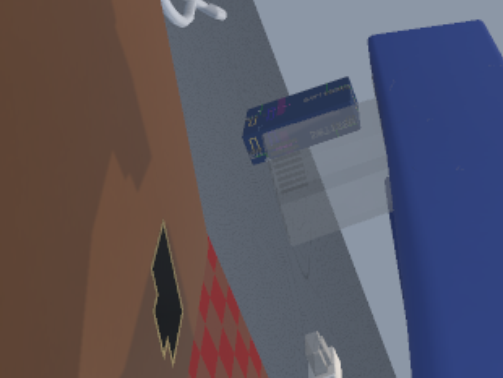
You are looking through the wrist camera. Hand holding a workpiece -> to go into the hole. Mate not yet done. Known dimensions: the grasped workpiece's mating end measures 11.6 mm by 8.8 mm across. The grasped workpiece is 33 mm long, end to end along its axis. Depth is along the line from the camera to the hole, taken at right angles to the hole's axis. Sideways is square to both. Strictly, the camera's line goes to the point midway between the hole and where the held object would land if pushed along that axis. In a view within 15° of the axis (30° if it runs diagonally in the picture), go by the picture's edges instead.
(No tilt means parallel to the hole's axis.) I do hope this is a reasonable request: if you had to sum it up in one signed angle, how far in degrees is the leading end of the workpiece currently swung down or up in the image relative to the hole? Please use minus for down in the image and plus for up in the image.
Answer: -9.6°
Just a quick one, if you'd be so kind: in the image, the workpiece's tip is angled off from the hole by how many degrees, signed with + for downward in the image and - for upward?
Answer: +9.6°
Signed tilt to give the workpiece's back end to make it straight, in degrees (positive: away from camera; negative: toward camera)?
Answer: -5.0°
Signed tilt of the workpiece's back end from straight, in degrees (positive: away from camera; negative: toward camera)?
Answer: +5.0°
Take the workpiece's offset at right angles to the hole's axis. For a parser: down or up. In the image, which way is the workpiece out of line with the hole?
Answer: up
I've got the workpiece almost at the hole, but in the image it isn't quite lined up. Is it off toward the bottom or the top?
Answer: top
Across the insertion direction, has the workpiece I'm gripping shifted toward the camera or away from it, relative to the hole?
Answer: It has shifted away from the camera.
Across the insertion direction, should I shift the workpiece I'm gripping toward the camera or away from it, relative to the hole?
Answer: I should shift it toward the camera.
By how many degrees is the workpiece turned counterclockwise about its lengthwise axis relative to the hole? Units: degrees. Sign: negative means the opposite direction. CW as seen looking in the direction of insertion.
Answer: 6.3
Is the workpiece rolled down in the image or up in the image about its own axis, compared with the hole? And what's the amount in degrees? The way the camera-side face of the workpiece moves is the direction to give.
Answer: down, 6.3 deg
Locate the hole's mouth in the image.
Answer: (167, 291)
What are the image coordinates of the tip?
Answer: (275, 190)
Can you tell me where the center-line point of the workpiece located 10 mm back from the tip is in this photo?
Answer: (355, 163)
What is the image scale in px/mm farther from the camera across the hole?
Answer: 2.3
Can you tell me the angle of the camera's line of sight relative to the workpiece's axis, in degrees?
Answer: 89.4 deg
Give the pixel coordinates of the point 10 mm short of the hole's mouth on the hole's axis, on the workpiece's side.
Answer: (258, 276)
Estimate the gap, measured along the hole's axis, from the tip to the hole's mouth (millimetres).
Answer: 12.4 mm
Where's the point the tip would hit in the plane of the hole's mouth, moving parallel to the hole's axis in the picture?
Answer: (170, 206)
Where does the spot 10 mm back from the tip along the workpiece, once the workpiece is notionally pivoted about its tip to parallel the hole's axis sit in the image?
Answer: (359, 177)
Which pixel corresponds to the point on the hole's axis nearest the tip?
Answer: (280, 273)
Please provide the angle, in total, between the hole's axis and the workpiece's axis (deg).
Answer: 10.9 deg
